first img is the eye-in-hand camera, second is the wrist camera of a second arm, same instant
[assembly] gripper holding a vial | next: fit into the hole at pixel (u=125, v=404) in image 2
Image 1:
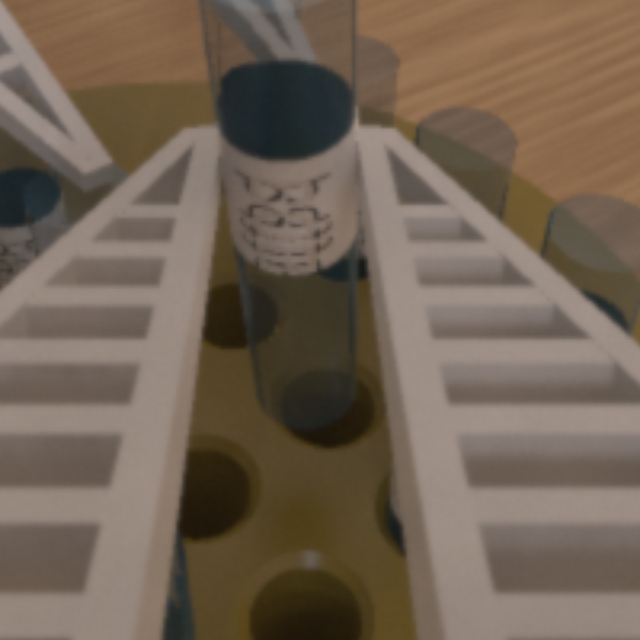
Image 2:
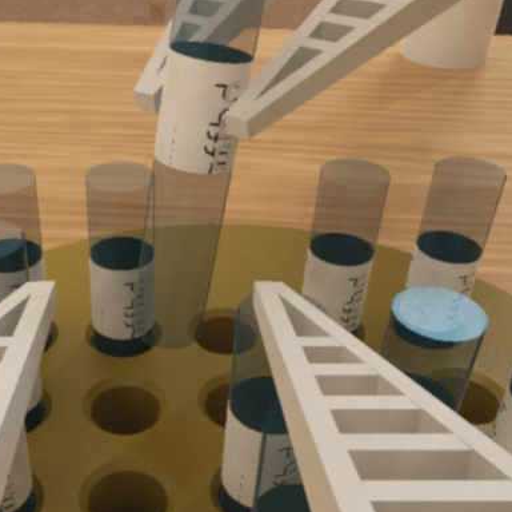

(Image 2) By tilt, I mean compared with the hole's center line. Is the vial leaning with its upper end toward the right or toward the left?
Its upper end is leaning toward the right.
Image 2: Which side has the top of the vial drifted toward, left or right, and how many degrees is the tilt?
Right, 7°
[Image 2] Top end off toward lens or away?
away
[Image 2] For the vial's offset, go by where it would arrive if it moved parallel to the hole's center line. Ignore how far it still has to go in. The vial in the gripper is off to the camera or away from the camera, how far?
Away from the camera, 6 mm.
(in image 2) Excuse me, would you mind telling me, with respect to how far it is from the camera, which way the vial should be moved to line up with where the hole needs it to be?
Nearer the camera
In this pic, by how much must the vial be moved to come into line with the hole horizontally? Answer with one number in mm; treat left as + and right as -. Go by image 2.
+9 mm
